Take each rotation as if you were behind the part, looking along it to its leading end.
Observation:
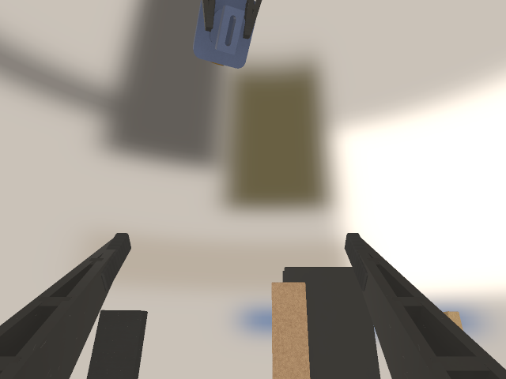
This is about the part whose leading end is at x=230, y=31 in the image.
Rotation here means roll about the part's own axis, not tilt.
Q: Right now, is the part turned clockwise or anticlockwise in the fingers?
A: Anticlockwise
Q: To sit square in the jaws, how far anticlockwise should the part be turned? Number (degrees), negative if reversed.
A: -5
